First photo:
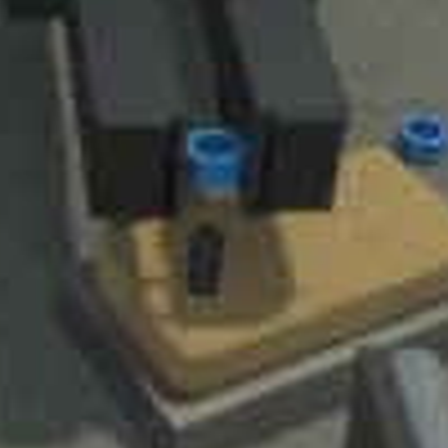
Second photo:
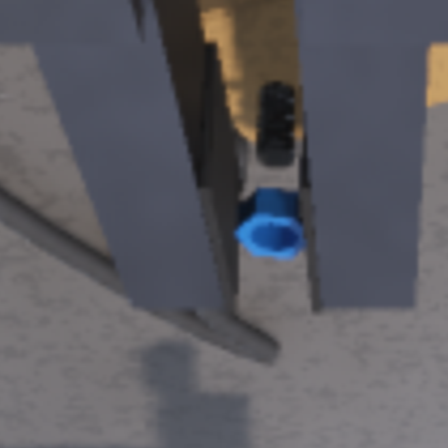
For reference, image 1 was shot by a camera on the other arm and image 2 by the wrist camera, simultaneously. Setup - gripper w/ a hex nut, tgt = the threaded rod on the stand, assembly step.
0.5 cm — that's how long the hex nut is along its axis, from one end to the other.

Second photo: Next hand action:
Swing the hex nut's rear end 2.7° to the right and 6.1° away from the viewer, pivoting on its leading end. Shift the hex nut 0.4 cm away from the viewer. Then guide it straight on.
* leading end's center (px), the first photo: (213, 172)
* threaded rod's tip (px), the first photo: (207, 235)
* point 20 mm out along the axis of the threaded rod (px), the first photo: (218, 137)
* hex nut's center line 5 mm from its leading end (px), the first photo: (214, 146)
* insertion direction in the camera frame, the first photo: [-0.02, 0.79, 0.61]
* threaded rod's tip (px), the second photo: (275, 159)
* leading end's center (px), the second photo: (276, 207)
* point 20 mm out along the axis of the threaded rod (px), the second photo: (271, 280)
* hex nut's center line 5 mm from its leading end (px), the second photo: (274, 236)
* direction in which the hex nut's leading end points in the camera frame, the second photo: [0.04, -0.89, 0.46]
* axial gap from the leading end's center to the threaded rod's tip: 1.0 cm
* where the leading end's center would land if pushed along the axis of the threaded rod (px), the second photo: (278, 146)
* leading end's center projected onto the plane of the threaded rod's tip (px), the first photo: (208, 220)
